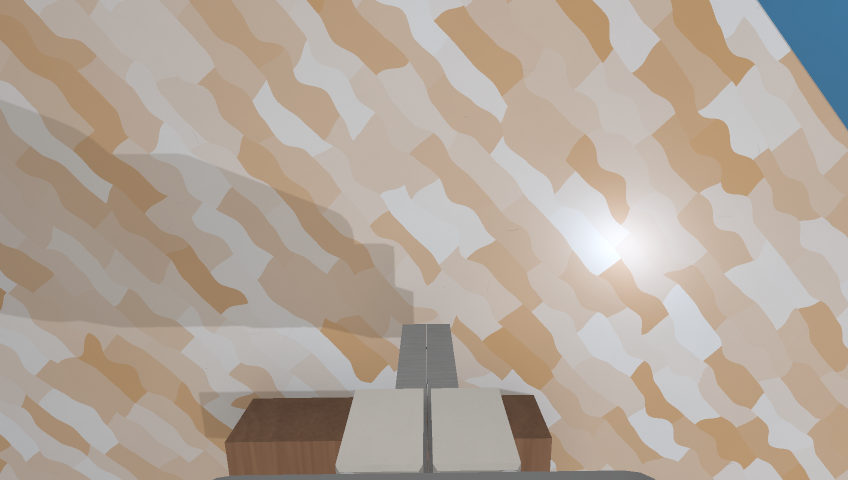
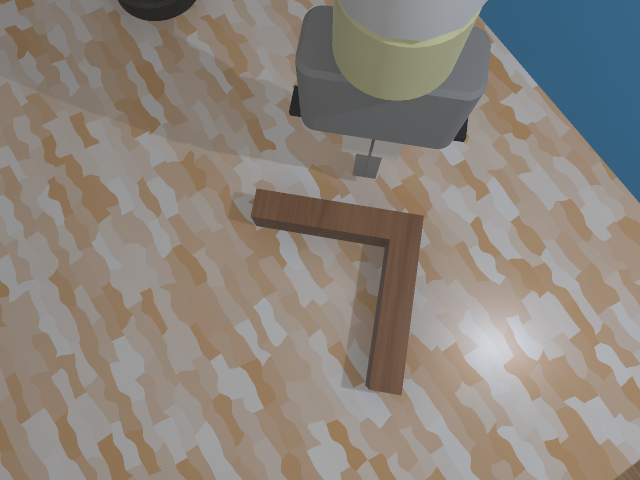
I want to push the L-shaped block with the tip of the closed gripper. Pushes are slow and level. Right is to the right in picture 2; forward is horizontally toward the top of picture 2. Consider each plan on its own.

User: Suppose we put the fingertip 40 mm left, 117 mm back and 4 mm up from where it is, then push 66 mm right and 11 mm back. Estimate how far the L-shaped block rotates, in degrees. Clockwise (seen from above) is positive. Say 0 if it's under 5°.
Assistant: -12

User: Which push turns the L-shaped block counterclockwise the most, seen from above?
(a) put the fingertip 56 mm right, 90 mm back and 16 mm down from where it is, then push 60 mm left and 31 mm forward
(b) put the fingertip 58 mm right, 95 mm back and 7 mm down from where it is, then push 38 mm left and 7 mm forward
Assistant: (a)

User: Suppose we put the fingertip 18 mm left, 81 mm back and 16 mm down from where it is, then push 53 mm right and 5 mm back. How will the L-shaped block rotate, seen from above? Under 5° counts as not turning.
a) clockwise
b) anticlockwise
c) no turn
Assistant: c

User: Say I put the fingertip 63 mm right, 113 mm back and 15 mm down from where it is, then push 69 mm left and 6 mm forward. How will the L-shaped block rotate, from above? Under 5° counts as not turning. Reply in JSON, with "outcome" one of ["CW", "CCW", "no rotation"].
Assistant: {"outcome": "CW"}

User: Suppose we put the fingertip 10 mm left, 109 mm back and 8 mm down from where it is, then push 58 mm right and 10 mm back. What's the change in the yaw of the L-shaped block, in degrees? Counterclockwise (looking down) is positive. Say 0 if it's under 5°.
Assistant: 12

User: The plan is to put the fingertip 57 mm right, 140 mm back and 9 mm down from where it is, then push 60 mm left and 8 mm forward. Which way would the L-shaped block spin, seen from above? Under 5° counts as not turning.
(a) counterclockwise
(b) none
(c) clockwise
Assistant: c

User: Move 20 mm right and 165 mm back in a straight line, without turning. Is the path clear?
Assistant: No.

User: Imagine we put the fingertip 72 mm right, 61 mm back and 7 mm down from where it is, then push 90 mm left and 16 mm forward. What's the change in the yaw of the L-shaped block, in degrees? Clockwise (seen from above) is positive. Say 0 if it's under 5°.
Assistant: -34

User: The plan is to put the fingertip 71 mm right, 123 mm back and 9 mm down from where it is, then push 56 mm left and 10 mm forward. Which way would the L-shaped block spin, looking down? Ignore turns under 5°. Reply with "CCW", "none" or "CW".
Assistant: CW

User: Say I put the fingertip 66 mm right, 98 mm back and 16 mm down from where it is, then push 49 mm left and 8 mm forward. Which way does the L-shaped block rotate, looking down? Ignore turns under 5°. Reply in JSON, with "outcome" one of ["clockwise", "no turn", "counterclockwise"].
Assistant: {"outcome": "no turn"}

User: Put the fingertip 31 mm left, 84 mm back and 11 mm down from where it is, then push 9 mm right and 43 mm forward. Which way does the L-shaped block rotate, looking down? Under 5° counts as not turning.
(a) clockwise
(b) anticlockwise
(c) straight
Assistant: a
